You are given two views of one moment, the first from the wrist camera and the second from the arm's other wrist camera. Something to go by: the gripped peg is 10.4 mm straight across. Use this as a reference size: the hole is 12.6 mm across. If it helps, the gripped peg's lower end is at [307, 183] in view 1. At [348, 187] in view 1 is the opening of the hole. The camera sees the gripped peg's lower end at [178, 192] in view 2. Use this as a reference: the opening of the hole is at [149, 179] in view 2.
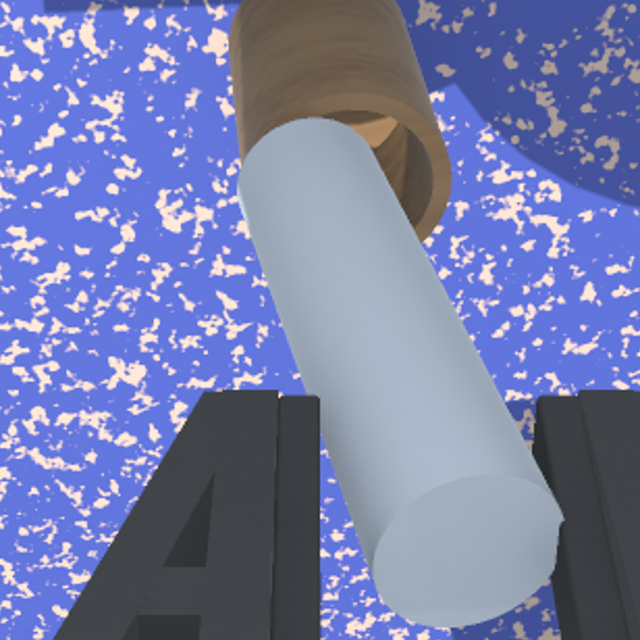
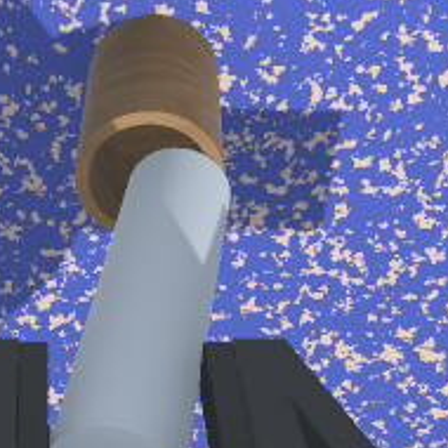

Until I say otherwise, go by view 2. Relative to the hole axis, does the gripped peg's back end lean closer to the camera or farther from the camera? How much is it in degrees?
farther, 0.7 degrees
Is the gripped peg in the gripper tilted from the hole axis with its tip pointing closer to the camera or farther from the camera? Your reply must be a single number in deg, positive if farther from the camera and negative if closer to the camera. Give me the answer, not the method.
-0.7
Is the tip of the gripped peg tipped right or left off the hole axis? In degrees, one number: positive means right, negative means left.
+7.0
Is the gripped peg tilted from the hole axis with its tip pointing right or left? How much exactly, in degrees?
right, 7.0 degrees
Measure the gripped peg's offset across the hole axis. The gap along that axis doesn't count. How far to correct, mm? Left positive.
3.0 mm
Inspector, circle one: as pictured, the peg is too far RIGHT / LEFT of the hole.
Right
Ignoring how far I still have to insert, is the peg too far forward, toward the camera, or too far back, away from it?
It's too far back.
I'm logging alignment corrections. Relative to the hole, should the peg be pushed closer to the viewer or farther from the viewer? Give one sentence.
It should be pushed closer to the viewer.
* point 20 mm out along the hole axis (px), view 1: [383, 346]
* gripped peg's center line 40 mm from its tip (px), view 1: [468, 550]
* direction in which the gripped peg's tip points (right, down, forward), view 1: [-0.21, -0.54, 0.81]
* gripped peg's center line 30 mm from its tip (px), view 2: [133, 387]
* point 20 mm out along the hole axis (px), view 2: [144, 295]
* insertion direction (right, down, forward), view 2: [0.09, -0.59, 0.80]
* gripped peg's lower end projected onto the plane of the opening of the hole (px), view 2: [178, 188]
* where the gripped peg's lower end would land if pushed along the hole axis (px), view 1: [306, 177]
